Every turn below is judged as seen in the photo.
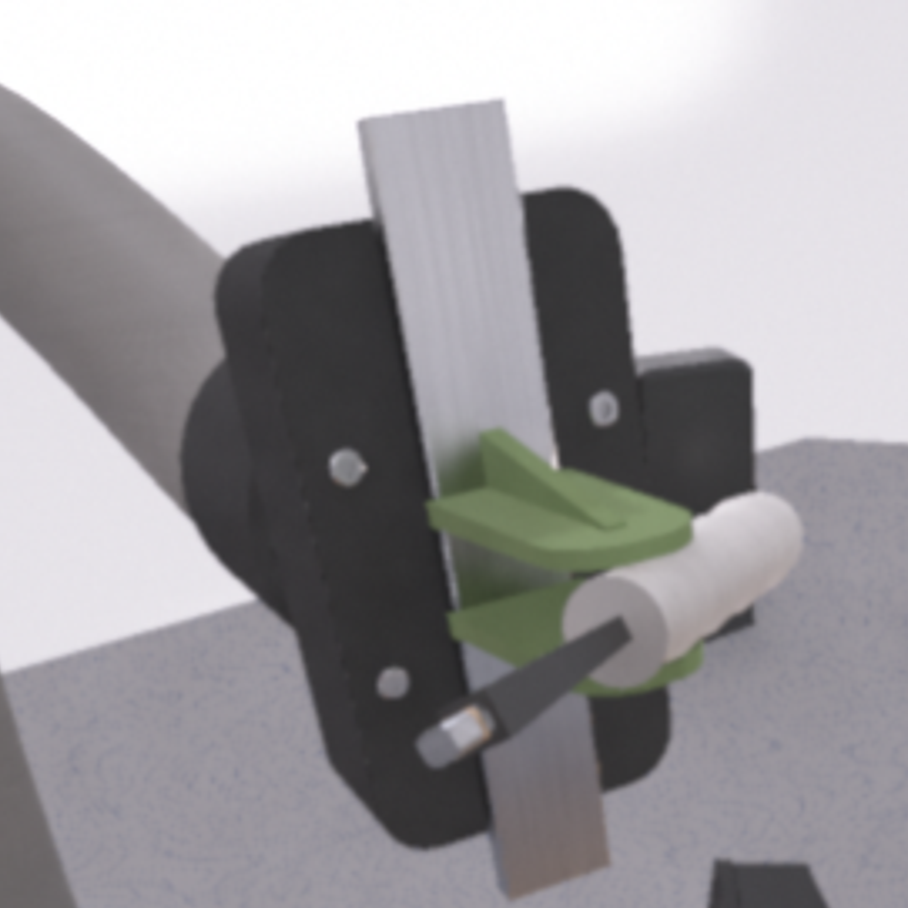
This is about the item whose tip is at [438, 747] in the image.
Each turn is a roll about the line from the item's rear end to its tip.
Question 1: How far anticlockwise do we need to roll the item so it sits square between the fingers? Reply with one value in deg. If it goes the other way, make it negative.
-25

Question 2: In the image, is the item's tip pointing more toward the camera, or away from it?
Toward
